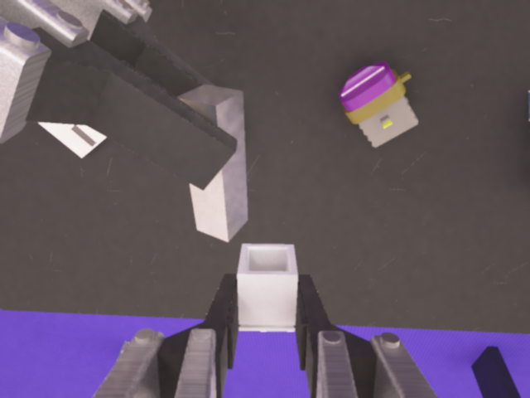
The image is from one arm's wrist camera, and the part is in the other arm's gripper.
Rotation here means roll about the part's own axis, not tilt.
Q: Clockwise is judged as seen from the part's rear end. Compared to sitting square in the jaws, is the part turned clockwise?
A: yes
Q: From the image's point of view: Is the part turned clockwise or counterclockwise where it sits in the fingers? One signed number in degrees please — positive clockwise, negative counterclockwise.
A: +27.2
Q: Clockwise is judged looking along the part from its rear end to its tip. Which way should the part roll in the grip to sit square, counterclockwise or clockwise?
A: counterclockwise
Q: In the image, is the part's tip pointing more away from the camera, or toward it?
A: away
